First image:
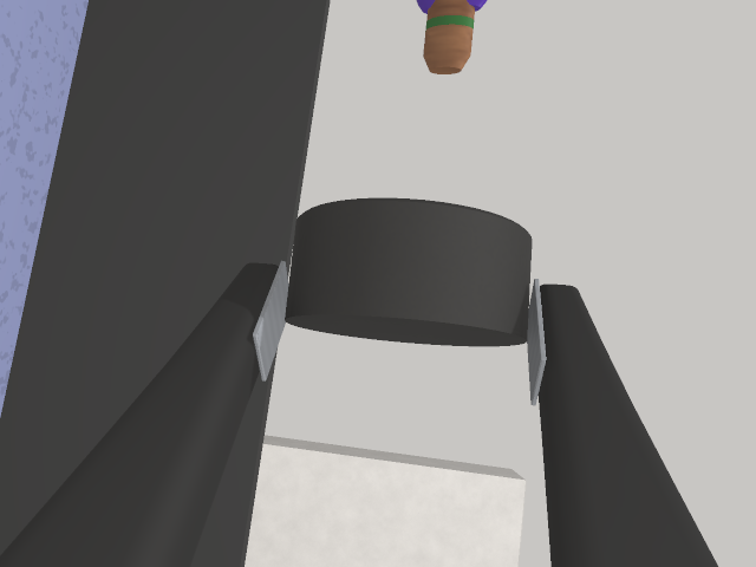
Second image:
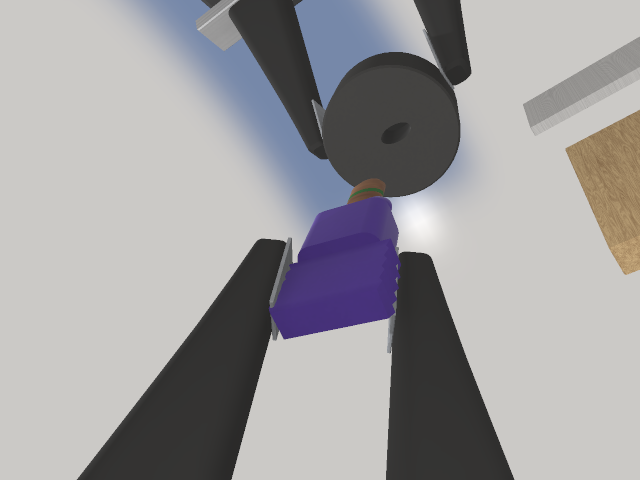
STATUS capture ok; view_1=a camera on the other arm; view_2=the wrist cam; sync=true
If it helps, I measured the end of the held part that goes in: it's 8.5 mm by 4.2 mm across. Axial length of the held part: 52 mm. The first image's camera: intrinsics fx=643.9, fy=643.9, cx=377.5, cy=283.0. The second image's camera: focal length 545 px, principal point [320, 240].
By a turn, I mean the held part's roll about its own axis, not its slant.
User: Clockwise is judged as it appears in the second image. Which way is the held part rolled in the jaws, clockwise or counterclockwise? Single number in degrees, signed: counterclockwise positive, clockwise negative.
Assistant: 24
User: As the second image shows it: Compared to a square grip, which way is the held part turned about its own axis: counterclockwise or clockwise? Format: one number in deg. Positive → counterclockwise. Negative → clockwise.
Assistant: 24
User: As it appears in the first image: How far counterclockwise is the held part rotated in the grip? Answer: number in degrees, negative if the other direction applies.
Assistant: -24
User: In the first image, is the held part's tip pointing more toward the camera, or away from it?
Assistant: Toward
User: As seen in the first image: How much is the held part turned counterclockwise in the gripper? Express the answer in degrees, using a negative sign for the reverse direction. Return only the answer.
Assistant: -24
